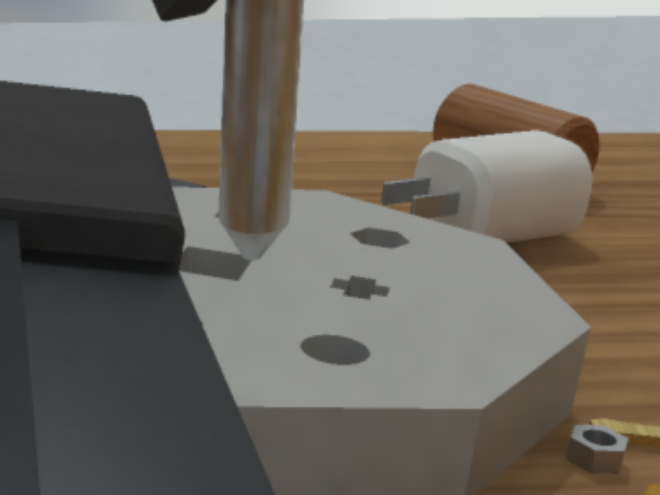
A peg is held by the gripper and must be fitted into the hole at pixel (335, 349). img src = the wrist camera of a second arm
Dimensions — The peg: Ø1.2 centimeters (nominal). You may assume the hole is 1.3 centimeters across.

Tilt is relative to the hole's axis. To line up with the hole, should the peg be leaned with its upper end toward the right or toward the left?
Its upper end should be leaned toward the right.
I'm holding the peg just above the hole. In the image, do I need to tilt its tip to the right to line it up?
No
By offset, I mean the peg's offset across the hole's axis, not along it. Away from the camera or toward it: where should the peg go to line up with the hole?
Away from it
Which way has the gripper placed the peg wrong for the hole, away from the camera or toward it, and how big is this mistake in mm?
Toward the camera, 14 mm.
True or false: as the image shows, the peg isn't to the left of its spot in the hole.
False
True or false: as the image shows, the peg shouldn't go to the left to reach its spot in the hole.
True
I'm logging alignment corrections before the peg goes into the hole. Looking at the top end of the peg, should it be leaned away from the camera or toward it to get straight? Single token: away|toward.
away
